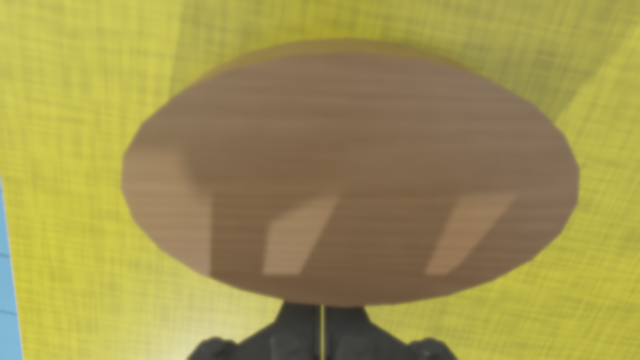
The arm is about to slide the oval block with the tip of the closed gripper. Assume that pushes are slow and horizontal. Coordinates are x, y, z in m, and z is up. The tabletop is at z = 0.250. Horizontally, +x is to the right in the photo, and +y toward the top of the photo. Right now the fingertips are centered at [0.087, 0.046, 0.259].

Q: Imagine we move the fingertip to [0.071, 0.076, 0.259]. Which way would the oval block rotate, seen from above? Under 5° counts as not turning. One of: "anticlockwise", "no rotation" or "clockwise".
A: clockwise
